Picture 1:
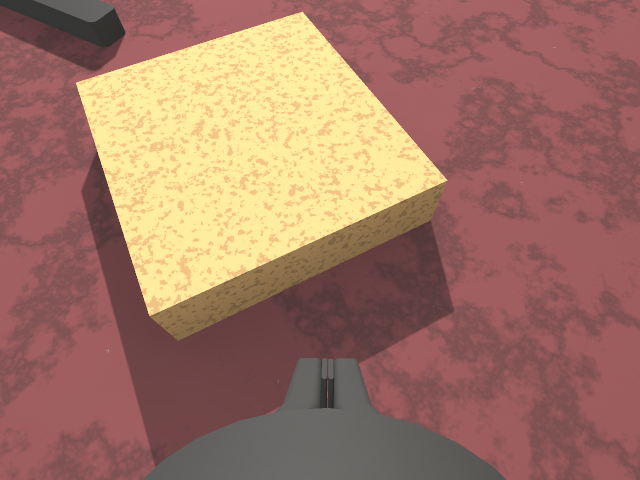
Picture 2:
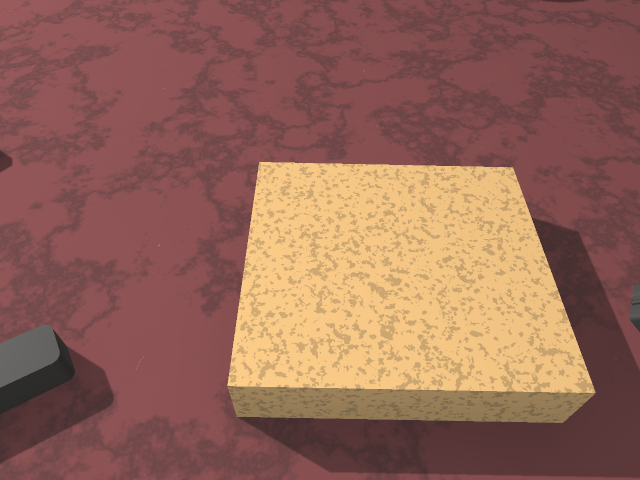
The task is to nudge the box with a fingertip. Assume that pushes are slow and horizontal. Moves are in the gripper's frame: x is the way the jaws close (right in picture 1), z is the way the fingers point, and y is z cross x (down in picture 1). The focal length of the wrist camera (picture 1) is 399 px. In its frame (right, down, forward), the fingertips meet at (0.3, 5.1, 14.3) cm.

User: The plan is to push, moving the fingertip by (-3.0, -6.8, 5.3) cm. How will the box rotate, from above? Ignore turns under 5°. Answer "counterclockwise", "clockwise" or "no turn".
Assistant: no turn

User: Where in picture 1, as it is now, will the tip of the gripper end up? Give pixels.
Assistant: (265, 188)

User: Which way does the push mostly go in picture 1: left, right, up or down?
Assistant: up

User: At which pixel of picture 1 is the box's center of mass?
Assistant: (250, 150)
